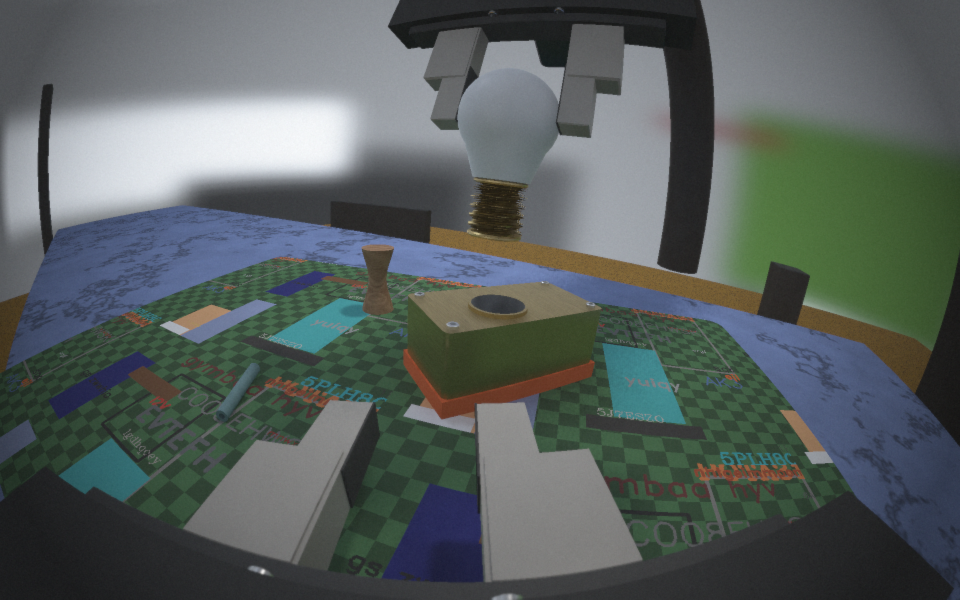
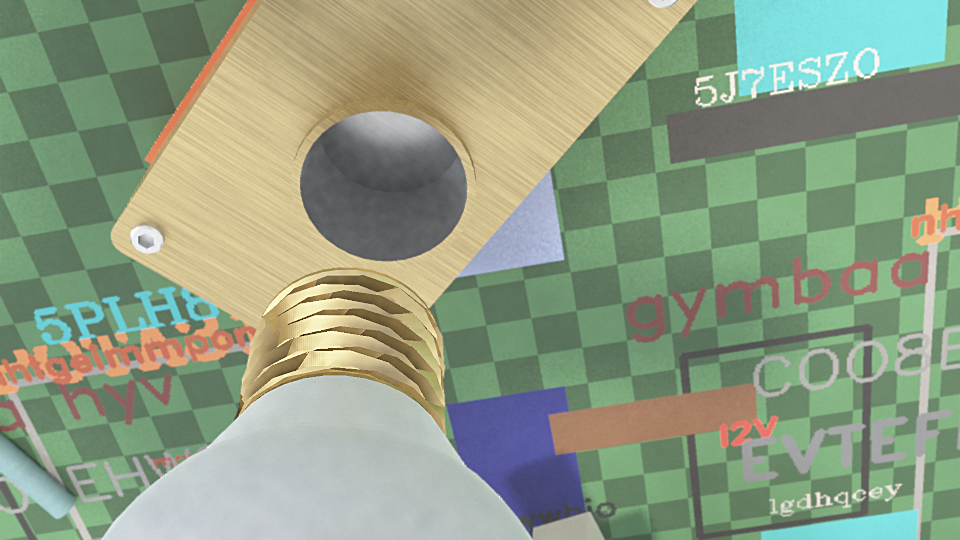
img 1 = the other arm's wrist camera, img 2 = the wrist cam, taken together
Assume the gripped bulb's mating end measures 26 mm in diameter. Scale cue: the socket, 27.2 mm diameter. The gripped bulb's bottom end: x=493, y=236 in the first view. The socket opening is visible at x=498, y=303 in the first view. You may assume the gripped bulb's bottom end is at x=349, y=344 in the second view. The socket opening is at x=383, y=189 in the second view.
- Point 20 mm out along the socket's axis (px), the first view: x=502, y=264
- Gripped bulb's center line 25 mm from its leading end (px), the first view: x=500, y=182
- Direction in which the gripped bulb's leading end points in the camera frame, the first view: [-0.12, 0.95, 0.30]
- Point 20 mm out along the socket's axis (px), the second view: x=376, y=250
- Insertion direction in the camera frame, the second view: [-0.03, -0.51, 0.86]
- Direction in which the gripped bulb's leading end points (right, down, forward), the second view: [-0.06, -0.49, 0.87]
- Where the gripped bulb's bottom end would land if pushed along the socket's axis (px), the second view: x=366, y=225
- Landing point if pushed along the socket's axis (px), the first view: x=487, y=306

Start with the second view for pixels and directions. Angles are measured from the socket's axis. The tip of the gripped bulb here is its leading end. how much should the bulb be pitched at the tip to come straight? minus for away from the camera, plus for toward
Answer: +2.0°

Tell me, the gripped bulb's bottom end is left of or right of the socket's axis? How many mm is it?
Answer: Left, 2 mm

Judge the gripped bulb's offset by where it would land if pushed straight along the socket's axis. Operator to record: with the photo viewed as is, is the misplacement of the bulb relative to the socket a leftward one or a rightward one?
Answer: Leftward

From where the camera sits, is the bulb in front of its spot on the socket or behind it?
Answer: behind

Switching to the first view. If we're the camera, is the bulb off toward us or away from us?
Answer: toward us

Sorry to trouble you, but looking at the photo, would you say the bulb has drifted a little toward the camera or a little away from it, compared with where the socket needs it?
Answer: toward
